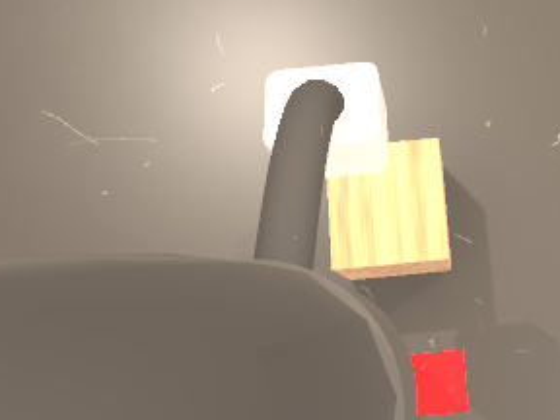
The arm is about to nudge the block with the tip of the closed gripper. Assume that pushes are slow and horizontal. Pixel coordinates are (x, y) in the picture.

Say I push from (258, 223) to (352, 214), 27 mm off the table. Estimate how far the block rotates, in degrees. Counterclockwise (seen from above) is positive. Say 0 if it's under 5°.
0
